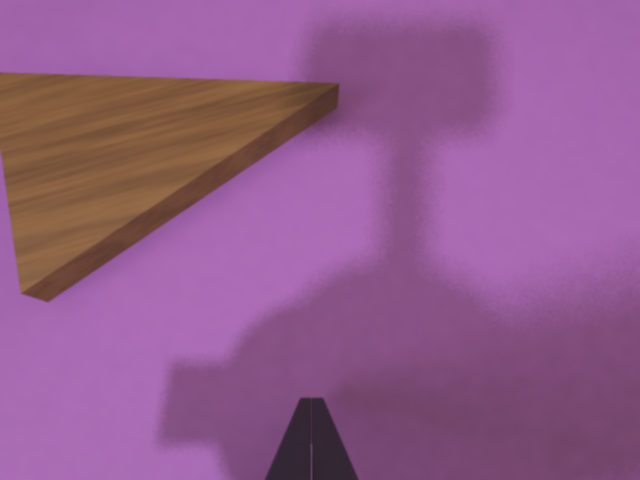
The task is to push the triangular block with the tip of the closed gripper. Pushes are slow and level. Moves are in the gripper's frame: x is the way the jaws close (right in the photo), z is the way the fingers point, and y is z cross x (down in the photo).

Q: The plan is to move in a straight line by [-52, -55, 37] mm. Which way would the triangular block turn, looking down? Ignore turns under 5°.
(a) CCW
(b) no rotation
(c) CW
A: b

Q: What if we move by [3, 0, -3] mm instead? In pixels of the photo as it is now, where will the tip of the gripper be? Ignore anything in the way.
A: [322, 412]

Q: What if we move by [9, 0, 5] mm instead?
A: [343, 394]
